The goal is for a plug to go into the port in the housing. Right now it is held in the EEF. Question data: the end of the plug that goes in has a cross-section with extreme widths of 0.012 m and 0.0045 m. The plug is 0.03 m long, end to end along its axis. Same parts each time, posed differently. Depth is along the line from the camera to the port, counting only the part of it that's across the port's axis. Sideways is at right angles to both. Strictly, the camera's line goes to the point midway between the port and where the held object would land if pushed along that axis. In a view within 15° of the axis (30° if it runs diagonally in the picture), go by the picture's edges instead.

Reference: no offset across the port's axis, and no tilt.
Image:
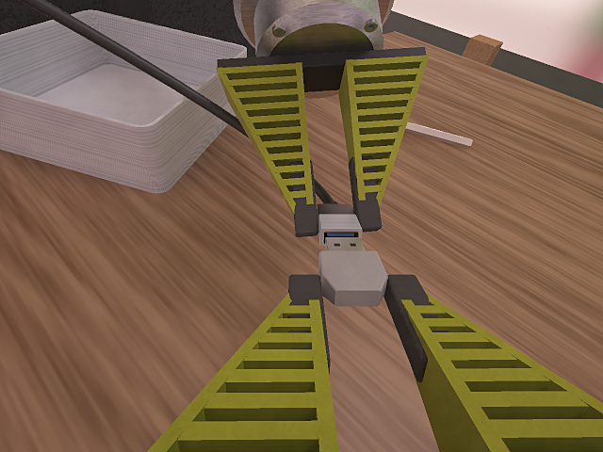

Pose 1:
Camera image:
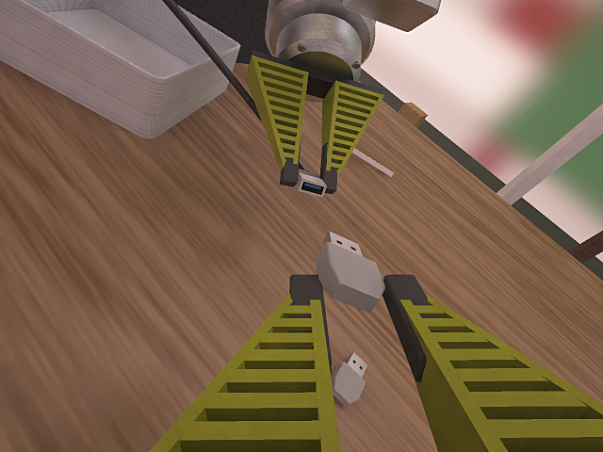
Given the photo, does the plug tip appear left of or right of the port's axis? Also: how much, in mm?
1.8 mm left

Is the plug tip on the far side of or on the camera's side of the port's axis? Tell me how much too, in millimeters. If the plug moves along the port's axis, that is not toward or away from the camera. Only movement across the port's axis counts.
3.0 mm to the camera's side
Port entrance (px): [312, 188]
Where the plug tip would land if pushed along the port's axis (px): [307, 185]

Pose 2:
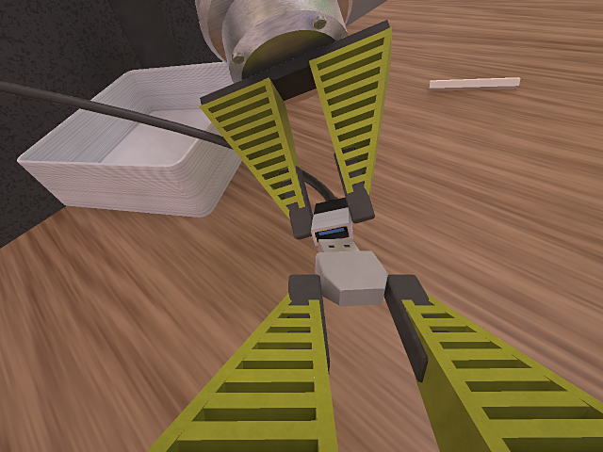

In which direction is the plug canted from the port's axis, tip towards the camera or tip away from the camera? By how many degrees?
5 degrees away

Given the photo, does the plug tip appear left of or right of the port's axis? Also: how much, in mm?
1.2 mm right

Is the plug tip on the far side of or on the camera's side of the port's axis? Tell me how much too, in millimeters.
0.9 mm to the camera's side
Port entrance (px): [331, 234]
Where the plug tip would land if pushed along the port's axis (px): [335, 232]

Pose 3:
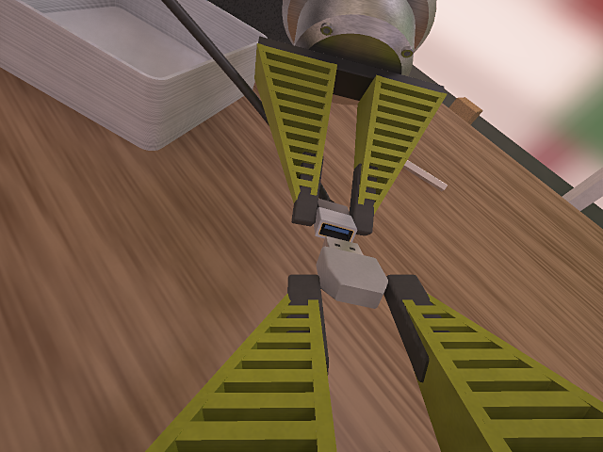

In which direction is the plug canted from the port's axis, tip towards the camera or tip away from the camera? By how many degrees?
1 degree away

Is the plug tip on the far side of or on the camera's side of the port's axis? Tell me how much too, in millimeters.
0.0 mm
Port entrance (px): [336, 232]
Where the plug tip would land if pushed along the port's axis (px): [336, 232]
